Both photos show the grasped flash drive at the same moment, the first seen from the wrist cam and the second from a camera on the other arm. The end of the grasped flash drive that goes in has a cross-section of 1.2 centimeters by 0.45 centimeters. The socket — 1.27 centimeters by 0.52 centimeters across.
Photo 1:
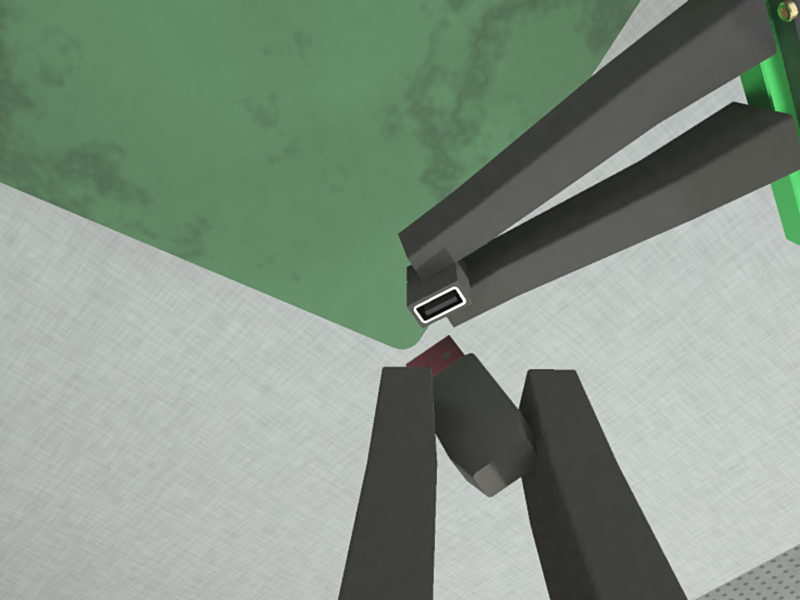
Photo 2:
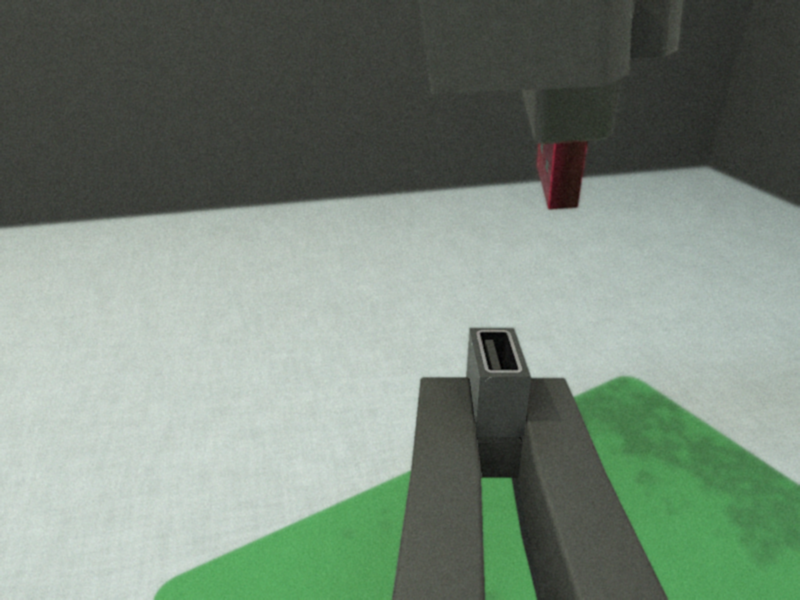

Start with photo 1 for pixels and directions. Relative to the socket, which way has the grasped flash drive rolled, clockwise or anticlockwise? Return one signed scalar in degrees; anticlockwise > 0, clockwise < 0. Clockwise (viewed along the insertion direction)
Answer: -3

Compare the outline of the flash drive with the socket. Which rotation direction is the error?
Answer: Clockwise

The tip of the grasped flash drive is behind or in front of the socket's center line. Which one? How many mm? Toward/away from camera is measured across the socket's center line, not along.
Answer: 6 mm in front

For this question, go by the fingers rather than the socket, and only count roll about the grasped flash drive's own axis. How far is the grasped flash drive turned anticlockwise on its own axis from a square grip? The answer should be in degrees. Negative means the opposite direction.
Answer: 31

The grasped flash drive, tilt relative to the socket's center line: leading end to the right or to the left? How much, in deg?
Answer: 19° left

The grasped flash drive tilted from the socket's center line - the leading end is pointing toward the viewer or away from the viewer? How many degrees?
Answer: 2° away

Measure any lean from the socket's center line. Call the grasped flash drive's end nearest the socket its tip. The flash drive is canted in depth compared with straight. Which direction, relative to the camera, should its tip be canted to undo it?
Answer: Toward the camera

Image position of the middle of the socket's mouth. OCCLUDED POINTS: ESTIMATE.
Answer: x=439, y=305

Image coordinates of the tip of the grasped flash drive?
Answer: x=431, y=355

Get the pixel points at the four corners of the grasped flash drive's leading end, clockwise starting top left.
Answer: x=404, y=363, x=448, y=333, x=457, y=346, x=413, y=376

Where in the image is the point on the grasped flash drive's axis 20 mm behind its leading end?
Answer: x=466, y=408

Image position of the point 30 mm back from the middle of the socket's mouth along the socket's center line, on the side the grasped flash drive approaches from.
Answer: x=445, y=374

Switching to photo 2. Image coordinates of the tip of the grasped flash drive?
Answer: x=556, y=186

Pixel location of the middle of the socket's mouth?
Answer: x=498, y=350

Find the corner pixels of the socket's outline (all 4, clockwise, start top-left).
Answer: x=479, y=331, x=506, y=331, x=519, y=370, x=488, y=370

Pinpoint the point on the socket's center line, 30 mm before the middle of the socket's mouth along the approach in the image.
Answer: x=513, y=186

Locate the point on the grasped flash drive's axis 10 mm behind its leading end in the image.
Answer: x=562, y=128

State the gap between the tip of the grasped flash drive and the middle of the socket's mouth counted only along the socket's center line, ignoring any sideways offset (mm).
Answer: 30

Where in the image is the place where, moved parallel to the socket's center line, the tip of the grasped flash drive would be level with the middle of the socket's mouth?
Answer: x=535, y=350

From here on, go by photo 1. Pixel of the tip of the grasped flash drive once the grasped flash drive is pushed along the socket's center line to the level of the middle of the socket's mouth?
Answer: x=427, y=287

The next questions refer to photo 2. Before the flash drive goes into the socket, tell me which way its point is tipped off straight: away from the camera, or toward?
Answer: Away

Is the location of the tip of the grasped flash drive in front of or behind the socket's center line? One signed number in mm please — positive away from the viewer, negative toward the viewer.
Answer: 2

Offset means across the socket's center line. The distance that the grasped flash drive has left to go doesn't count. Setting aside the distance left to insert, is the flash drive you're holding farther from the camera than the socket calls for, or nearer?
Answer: Farther
